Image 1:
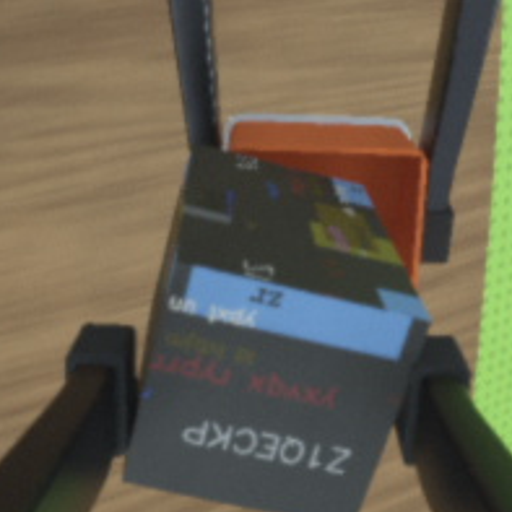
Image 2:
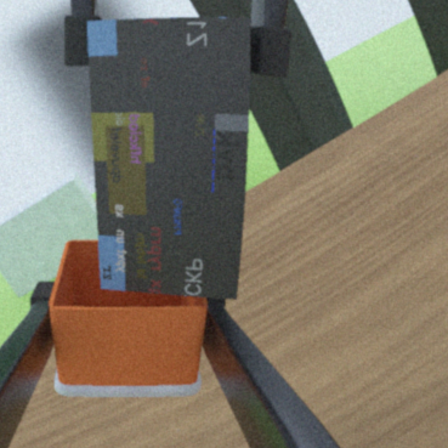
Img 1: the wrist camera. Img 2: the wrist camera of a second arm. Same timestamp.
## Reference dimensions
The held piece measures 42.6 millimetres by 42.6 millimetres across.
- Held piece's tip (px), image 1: (255,244)
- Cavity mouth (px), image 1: (323,243)
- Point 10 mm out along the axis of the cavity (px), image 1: (326,256)
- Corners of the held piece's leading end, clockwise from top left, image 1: (192,142), (362,185), (313,339), (151,302)
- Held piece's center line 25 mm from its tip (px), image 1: (258,282)
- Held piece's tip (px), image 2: (176,263)
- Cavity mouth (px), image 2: (127,269)
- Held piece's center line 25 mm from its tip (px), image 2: (177,195)
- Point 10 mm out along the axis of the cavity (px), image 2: (128,244)
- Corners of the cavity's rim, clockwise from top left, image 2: (69,241), (185,241), (204,306), (52,306)
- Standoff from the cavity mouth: 2.2 mm
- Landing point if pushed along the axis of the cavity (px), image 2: (176,269)
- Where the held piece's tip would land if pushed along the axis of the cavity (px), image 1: (255,242)
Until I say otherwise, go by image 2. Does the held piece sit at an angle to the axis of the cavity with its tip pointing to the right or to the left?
Right
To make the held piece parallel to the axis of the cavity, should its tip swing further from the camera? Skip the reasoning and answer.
Yes
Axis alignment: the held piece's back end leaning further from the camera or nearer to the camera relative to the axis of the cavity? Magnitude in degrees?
2 degrees further
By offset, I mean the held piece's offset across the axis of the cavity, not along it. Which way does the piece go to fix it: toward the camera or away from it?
Toward the camera, 1.3 mm.
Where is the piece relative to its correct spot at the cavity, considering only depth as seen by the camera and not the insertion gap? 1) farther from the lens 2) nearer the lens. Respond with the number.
1
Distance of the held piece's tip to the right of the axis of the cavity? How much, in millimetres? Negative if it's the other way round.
16.9
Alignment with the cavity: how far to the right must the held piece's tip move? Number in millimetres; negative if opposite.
-16.9
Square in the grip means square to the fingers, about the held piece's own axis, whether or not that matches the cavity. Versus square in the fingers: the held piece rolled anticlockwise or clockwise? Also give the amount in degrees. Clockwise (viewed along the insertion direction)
13 degrees clockwise
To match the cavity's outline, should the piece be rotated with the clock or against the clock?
against
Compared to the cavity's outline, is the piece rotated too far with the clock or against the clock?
with
